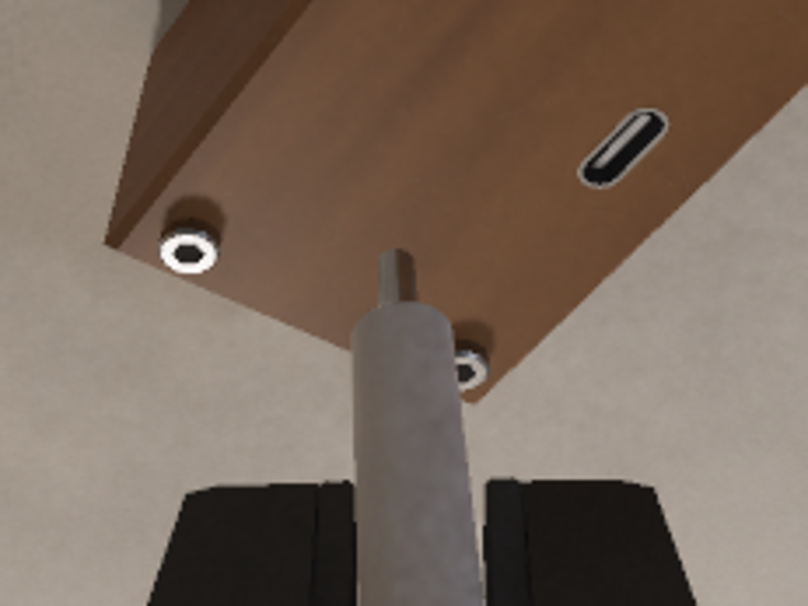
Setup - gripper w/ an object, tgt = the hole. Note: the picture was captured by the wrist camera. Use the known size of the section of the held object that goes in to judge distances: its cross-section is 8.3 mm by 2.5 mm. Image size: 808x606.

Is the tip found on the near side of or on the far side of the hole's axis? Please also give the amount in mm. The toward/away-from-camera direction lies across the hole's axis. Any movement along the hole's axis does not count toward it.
4.8 mm to the near side

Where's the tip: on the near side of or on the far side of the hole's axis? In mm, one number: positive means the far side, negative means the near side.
-4.8

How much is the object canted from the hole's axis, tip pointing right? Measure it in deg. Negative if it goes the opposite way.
-4

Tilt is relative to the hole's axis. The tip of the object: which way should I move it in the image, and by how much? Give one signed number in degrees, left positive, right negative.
-4°

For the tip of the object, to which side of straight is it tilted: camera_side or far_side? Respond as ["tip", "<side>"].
["tip", "far_side"]

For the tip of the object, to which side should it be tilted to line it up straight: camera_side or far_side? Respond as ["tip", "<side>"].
["tip", "camera_side"]

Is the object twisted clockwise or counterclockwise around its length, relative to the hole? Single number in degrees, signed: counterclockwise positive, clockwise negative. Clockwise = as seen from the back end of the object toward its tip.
34

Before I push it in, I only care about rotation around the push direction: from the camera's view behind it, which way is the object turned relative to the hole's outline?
Counterclockwise

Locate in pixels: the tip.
[396, 293]

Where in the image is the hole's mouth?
[622, 148]

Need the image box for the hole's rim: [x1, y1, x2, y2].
[582, 111, 663, 184]

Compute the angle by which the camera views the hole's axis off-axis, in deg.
45

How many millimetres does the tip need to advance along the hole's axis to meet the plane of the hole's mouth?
16.6 mm

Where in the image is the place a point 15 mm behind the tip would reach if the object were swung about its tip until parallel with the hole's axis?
[393, 504]

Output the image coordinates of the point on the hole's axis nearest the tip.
[654, 323]

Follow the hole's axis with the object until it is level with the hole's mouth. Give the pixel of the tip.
[398, 120]
